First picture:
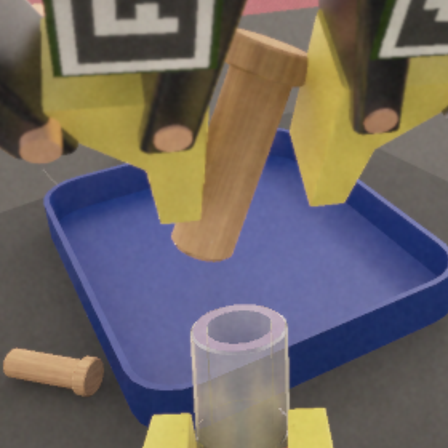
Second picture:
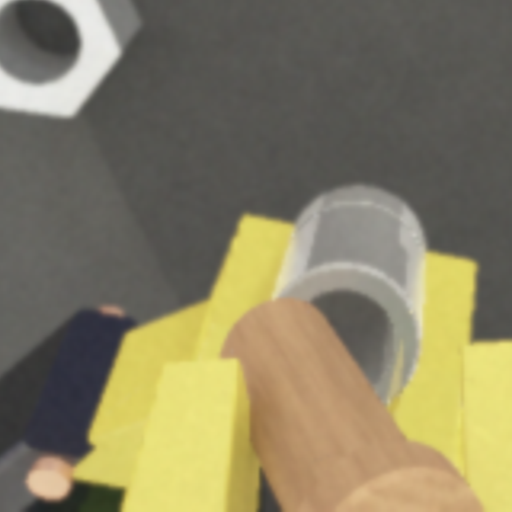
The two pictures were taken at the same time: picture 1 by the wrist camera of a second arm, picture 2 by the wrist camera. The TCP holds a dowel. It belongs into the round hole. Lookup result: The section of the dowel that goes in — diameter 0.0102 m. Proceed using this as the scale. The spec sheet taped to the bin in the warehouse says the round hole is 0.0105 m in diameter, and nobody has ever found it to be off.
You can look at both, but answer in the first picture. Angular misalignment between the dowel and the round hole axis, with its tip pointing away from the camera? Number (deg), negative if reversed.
-0.5
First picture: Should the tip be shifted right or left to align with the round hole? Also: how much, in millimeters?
Right, 5.6 mm
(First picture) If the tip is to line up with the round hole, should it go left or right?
Right
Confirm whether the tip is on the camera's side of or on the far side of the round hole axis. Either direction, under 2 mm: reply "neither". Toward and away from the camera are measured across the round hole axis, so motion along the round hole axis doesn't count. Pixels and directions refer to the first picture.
Far side
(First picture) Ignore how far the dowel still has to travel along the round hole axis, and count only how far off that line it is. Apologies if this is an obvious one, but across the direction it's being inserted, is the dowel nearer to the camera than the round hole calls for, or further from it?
further
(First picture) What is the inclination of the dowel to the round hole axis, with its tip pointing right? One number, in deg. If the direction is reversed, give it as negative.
-20.8
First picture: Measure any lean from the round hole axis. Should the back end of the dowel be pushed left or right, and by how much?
Left, 20.8°
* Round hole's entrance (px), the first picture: (239, 326)
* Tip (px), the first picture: (200, 249)
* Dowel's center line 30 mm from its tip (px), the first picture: (261, 75)
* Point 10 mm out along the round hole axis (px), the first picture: (237, 269)
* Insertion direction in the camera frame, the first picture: [0.00, 0.97, 0.24]
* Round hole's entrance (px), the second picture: (341, 343)
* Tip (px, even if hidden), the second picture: (273, 350)
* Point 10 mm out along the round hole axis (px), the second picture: (333, 389)
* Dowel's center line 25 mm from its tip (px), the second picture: (356, 492)
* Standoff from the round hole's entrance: 12.0 mm
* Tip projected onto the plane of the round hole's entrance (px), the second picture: (288, 297)
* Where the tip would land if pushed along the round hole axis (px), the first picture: (204, 317)
